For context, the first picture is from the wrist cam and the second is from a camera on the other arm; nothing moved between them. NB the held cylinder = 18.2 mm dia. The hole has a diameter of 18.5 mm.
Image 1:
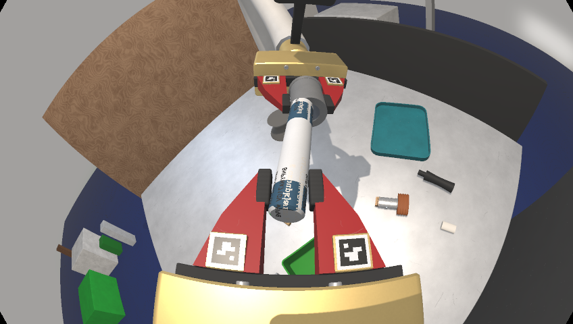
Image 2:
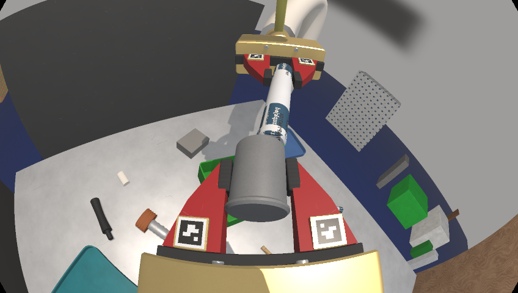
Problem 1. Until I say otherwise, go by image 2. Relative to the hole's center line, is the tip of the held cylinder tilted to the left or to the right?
Left
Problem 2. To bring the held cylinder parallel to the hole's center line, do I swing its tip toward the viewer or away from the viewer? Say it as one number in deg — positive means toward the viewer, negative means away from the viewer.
0
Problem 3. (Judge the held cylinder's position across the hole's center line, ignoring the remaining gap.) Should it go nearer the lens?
No
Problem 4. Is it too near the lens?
Yes
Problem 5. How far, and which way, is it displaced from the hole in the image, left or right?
6.6 mm right
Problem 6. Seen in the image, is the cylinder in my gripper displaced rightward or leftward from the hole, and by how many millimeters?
Rightward, 6.6 mm
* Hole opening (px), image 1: (309, 113)
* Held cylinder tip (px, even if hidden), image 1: (302, 106)
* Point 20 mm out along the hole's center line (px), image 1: (311, 128)
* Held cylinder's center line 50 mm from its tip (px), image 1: (296, 149)
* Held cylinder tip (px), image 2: (271, 142)
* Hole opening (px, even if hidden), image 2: (260, 151)
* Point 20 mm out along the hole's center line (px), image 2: (261, 128)
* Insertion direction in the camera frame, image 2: [-0.04, 0.78, -0.63]
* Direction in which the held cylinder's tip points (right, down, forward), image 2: [-0.18, 0.76, -0.62]
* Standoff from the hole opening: 1.2 mm
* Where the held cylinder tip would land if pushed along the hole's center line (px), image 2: (271, 144)
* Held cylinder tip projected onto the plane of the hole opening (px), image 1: (302, 105)
